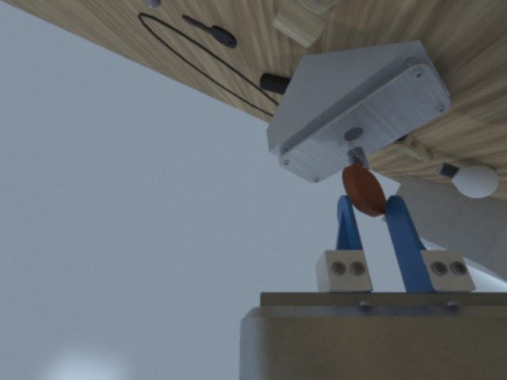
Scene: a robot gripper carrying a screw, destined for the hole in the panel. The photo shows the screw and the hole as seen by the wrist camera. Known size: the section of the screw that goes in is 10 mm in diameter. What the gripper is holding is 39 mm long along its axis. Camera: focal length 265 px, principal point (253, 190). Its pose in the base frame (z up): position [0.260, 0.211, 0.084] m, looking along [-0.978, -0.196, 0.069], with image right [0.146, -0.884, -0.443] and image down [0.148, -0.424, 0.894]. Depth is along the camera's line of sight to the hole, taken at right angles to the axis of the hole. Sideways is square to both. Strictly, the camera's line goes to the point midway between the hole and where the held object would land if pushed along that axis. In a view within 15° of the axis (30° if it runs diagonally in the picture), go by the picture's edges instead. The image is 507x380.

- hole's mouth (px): (354, 134)
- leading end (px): (355, 150)
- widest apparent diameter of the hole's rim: 20 px
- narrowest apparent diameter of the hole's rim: 12 px
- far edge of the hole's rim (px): (356, 140)
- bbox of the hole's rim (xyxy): [344, 127, 363, 141]
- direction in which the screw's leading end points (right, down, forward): [-0.04, -0.90, 0.44]
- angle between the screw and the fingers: 7°
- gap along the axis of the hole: 5 mm
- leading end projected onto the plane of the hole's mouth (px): (352, 144)
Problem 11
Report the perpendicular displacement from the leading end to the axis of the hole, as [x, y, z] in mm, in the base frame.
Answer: [5.9, 4.9, -3.5]
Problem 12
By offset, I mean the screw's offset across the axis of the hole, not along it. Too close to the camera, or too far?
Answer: Too far.
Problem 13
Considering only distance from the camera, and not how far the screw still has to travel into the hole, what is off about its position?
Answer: It is too far from the camera
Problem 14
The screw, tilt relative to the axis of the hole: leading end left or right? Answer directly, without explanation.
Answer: right
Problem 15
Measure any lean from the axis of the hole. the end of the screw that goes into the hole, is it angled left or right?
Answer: right
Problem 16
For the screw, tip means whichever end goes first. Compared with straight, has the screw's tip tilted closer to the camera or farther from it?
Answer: Closer to the camera.
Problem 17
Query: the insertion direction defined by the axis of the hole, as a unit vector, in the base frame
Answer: [-0.66, 0.31, -0.68]
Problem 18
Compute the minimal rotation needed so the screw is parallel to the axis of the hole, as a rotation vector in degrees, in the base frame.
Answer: [1, 6, 2]
